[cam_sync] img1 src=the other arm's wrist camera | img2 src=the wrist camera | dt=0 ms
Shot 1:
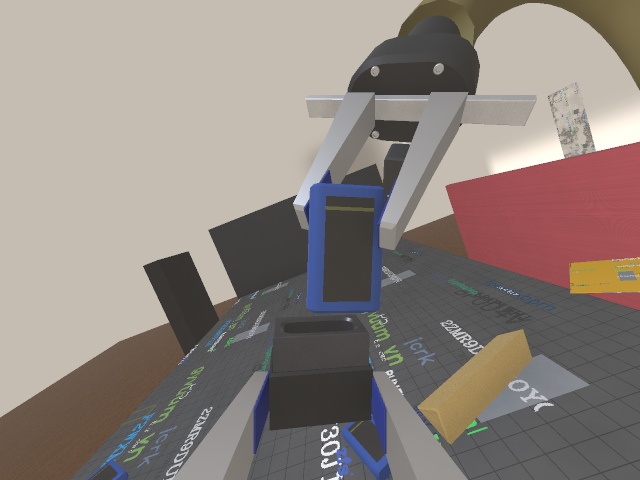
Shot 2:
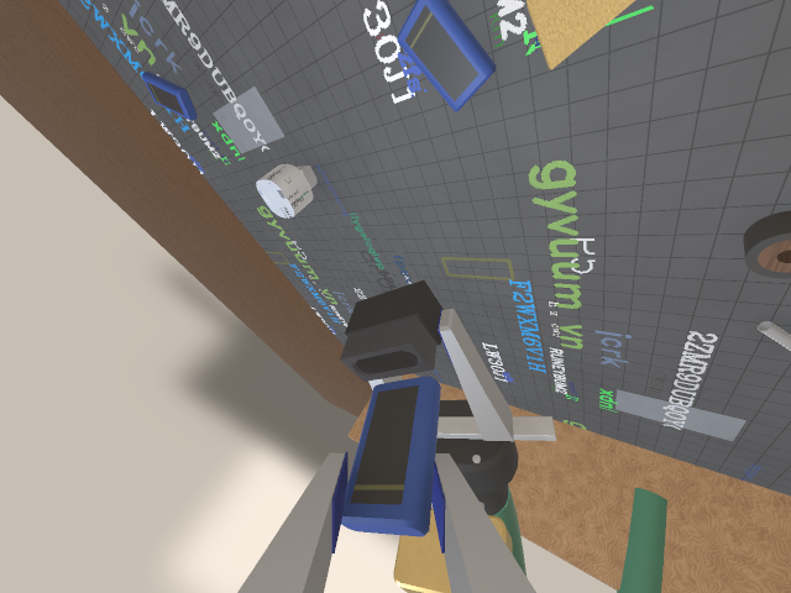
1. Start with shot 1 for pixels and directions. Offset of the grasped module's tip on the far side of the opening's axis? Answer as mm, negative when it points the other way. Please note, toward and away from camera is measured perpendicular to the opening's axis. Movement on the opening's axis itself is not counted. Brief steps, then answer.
Shot 1: leading end at (343, 309), opening at (319, 324)
Shot 2: leading end at (406, 386), opening at (385, 365)
Let g be the gap along the axis, d the offset away from shot 1's camera, and s the offset to the right in shot 1
s ≈ 10.2 mm
In shot 1 it looks 6.1 mm out along the axis: 0.91 g + 0.41 d - 0.02 s = 6.1
In shot 2 it looks 6.5 mm out along the axis: 0.85 g - 0.46 d - 0.26 s = 6.5
Solving: g = 8.7 mm, d = -3.9 mm
So: -3.9
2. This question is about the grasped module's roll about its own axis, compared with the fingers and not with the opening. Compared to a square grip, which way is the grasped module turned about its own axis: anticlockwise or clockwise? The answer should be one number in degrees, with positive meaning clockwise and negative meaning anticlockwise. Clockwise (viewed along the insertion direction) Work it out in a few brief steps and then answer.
Across its leading end, its midline runs from (309, 309) to (375, 309)
Square in the fingers, that would run from (312, 304) to (377, 315)
So it's rolled about 31° anticlockwise
So: -31
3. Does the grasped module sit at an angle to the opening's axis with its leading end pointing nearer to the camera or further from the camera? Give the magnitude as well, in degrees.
Nearer, 3°
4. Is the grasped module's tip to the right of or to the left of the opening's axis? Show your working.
Leading end at (343, 309), opening at (319, 324)
Gap along the axis ≈ 8.6 mm
Pushed straight in, it lands at (342, 329)
Its miss has a component of 23.7 px to the right
Scale that way ≈ 2.32 px/mm
Offset = 23.7 / 2.32 = 10.2 mm
So: Right
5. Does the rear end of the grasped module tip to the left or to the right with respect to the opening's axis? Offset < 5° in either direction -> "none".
none
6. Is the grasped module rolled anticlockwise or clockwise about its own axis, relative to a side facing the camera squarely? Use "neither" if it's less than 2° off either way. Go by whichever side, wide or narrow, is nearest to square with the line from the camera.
Anticlockwise
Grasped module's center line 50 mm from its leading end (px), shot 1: (347, 189)
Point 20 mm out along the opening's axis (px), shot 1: (319, 279)
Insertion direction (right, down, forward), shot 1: [-0.01, 1.00, 0.09]
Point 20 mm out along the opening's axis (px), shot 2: (375, 406)
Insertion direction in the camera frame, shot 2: [0.17, -0.69, 0.70]
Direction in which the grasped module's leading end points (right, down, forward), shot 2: [0.18, -0.65, 0.74]
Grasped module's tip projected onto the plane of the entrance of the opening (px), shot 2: (409, 368)
